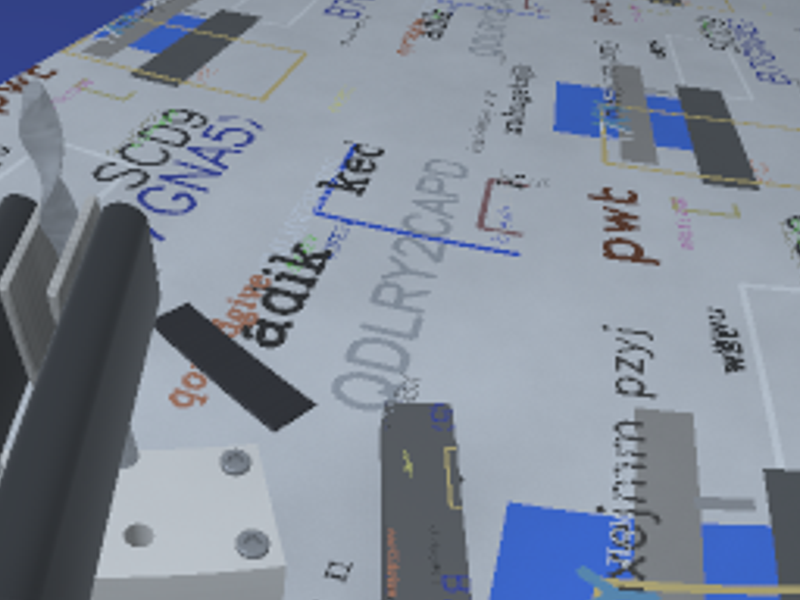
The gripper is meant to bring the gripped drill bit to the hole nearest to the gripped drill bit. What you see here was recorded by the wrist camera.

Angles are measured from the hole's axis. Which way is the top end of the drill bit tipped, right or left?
It's tipped left.

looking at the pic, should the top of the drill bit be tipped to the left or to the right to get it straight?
right

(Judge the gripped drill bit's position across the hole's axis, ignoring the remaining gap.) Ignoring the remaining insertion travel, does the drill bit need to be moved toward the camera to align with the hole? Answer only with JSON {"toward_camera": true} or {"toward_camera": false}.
{"toward_camera": true}

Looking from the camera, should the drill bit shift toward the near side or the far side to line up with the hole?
Near side

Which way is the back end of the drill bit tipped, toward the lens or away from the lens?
Toward the lens
